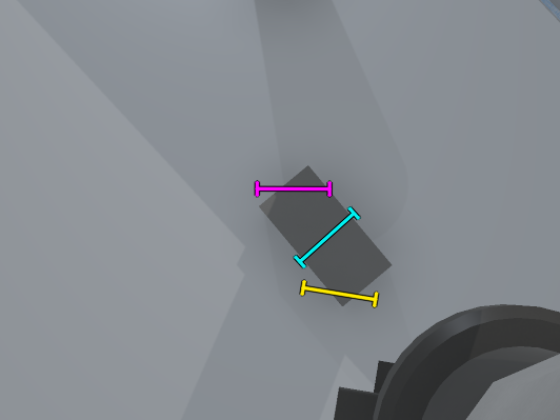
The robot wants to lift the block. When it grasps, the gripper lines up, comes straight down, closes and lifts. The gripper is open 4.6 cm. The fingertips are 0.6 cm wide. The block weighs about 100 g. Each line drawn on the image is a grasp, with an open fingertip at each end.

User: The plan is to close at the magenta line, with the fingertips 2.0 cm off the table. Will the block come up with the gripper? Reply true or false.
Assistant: false
